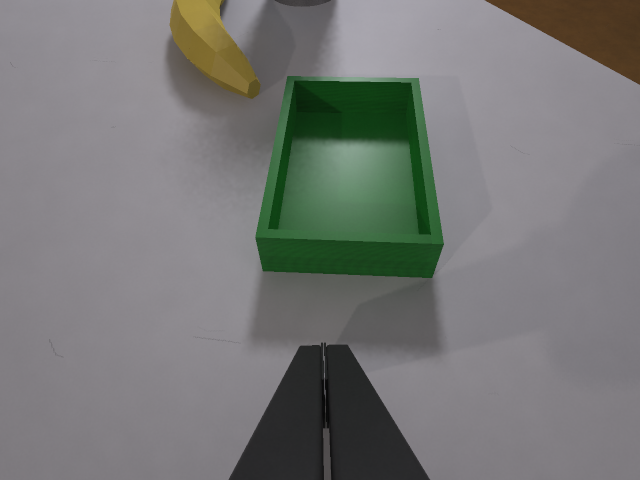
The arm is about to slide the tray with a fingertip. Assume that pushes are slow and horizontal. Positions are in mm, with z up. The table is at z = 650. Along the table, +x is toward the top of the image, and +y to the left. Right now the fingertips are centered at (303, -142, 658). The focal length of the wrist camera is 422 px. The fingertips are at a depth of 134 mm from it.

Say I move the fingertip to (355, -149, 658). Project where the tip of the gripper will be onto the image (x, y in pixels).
(341, 237)

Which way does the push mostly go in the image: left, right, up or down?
up

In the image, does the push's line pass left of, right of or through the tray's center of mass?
Through it

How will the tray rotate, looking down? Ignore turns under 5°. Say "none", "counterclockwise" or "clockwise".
none
